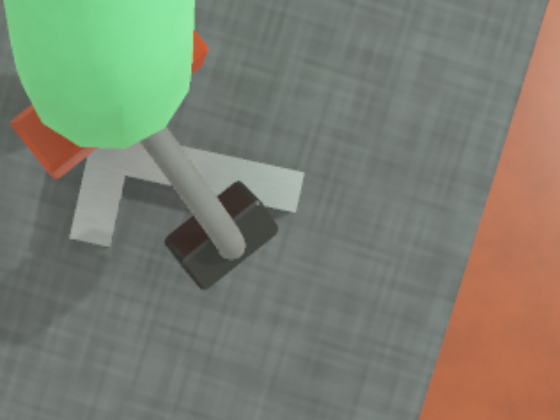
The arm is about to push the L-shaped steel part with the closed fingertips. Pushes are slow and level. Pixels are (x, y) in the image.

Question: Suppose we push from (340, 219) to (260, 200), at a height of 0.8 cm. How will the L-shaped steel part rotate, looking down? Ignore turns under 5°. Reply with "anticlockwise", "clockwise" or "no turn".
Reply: no turn
